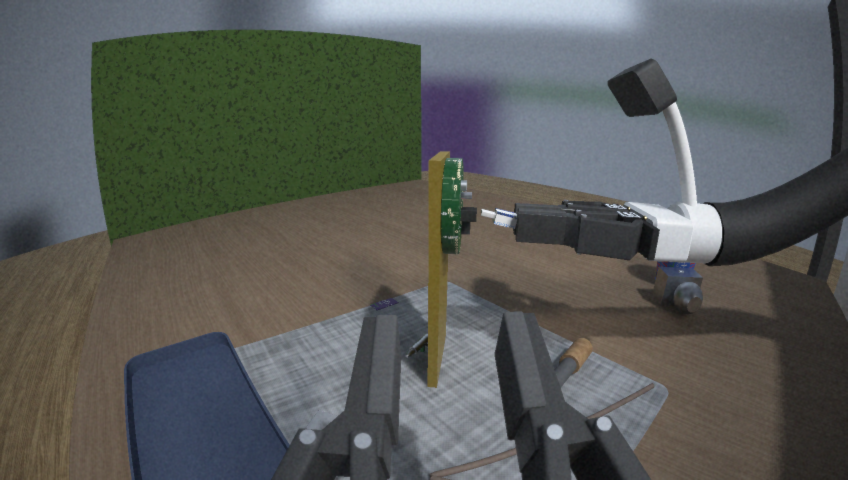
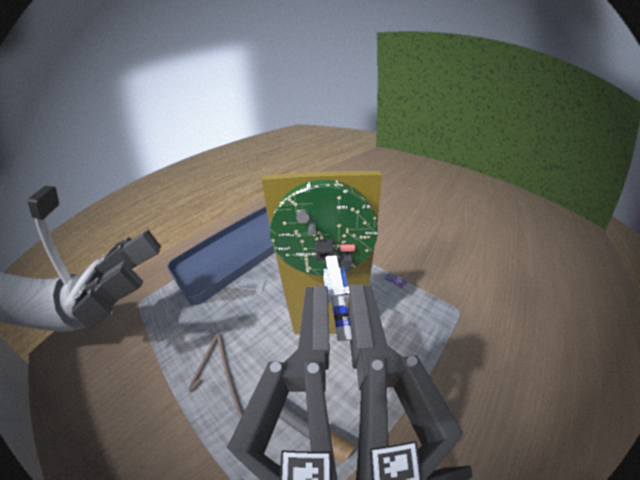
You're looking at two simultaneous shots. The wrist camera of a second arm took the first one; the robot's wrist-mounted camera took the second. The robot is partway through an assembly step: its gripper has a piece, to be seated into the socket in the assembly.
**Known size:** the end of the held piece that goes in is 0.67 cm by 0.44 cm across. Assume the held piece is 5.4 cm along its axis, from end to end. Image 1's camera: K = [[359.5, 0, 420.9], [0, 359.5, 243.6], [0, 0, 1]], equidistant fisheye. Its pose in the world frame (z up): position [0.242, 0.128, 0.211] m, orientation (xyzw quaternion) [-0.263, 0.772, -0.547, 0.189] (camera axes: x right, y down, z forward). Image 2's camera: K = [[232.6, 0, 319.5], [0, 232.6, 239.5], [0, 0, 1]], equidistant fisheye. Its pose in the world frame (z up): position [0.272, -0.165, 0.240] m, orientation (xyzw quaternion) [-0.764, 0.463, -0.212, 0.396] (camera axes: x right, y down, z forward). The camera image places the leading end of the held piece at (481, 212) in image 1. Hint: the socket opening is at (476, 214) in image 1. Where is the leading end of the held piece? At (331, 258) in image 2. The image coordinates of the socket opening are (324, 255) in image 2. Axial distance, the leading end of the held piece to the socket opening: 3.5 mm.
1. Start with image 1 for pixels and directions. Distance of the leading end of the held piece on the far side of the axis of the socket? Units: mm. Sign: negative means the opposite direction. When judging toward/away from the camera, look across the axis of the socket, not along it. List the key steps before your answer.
Image 1: tip at (481, 212), socket at (476, 214)
Image 2: tip at (331, 258), socket at (324, 255)
Let g be the gap along the axis, d the offset away from image 1's camera, and s the offset downward in image 1
s ≈ -1.9 mm
In image 1 it looks 3.5 mm out along the axis: 1.0 g = 3.5
In image 2 it looks 4.1 mm across the axis (right is positive): 0.97 d - 0.24 s = 4.1
Solving: g = 3.5 mm, d = 3.8 mm
So: +3.8
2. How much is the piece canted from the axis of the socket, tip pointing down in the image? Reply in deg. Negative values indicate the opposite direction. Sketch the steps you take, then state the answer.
Tip at (481, 212)
20 mm back along its center line: (505, 218)
If it were straight, that would be at (506, 213)
The difference has a component of 4.9 px down in the image
At about 1.27 px/mm, that's 4.9 / 1.27 = 3.9 mm
Its rear end leans asin(3.9 / 20) = 11° that way, so its tip points up in the image
So: -11
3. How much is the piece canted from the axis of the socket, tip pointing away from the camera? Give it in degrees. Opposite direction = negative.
-9
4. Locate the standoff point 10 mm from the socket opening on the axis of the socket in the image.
(489, 215)
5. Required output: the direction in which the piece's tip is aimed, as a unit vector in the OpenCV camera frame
[-0.97, -0.22, -0.02]
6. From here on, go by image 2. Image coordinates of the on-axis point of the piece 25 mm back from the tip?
(337, 293)
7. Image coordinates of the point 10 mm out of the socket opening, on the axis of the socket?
(324, 266)
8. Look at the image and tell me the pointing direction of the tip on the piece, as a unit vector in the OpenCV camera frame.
[-0.11, -0.75, 0.65]
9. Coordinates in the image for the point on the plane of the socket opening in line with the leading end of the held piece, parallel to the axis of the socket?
(331, 254)
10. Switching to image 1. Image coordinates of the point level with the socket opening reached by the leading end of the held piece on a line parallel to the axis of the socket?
(476, 212)
